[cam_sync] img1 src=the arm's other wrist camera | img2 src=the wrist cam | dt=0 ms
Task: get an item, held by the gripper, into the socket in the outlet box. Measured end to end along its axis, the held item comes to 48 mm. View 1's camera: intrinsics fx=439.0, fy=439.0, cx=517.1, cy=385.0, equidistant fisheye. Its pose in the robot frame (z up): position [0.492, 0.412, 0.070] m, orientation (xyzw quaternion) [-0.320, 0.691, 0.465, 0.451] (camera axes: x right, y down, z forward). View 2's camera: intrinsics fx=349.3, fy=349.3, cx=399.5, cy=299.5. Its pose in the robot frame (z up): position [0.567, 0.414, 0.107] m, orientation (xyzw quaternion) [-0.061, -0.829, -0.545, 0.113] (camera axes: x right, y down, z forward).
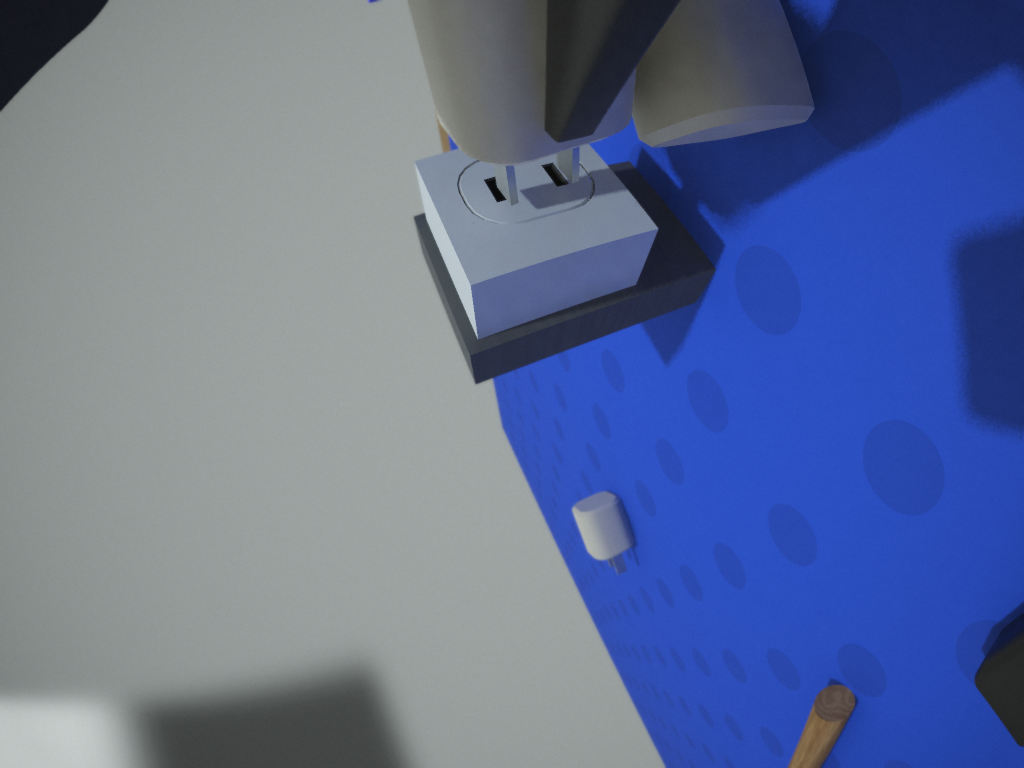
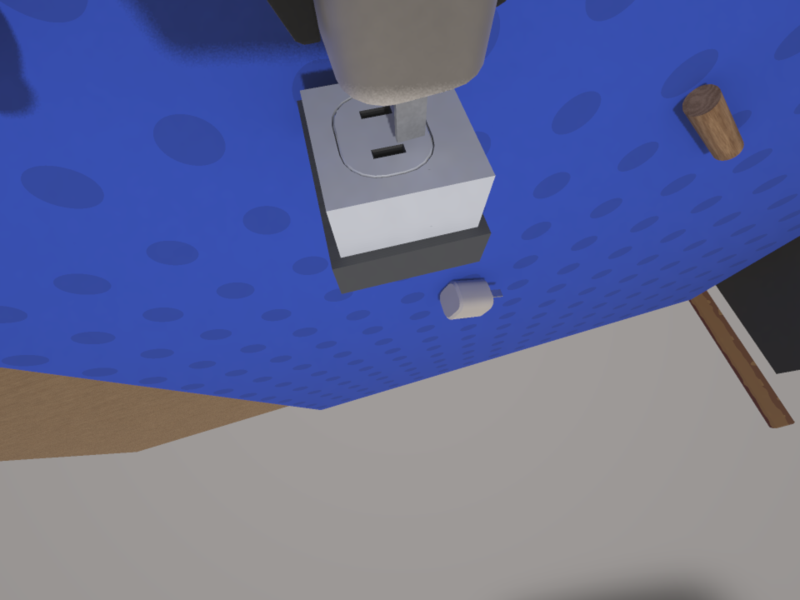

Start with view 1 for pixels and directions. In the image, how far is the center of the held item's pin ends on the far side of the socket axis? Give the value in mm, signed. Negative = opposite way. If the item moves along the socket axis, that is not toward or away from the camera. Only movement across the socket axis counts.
-4.1
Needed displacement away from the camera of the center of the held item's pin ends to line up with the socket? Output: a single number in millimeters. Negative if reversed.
4.1
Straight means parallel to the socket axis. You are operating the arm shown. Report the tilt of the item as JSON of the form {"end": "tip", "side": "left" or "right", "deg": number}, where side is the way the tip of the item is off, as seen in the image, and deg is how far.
{"end": "tip", "side": "right", "deg": 6}
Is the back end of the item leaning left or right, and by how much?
Left, 6°
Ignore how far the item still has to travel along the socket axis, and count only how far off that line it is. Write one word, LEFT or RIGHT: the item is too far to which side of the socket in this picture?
RIGHT
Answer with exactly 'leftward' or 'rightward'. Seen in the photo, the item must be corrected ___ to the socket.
leftward
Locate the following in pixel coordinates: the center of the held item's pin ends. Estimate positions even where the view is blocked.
(538, 184)
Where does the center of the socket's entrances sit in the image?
(526, 181)
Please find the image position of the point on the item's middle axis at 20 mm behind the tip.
(531, 95)
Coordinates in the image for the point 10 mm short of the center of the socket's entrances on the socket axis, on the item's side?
(527, 141)
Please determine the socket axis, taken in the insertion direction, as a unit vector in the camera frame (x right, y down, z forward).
[-0.01, 0.38, 0.92]
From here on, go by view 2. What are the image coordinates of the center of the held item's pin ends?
(401, 116)
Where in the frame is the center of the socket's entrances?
(381, 131)
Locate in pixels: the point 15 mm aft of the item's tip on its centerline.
(399, 50)
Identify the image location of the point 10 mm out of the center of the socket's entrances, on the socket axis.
(379, 90)
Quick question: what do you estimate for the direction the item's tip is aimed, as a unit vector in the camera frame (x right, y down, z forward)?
[0.02, 0.30, 0.95]
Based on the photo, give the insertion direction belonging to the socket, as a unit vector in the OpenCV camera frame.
[0.00, 0.39, 0.92]
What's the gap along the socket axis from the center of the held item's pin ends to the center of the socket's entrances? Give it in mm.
2.7 mm
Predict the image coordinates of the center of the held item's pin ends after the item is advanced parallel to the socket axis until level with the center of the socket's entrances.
(401, 126)
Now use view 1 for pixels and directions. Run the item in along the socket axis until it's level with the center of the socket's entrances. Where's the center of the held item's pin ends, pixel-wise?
(537, 195)
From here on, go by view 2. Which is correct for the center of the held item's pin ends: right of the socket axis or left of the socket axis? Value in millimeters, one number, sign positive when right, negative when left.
4.5
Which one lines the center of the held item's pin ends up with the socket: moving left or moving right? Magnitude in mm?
4.5 mm left
